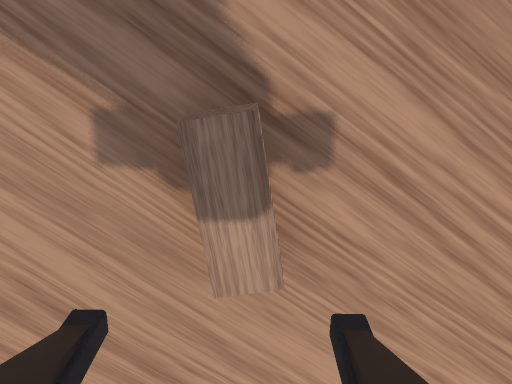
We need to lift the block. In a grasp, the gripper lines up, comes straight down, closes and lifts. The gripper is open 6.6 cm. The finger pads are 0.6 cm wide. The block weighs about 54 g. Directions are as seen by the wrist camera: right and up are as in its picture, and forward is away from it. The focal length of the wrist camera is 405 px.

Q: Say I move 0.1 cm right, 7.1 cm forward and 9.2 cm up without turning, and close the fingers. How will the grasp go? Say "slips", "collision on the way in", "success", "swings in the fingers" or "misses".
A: misses

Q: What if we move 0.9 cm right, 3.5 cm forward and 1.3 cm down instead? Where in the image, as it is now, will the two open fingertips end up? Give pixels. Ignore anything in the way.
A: [164, 327] and [336, 329]

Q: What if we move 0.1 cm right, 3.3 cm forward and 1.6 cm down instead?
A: [142, 336] and [315, 339]
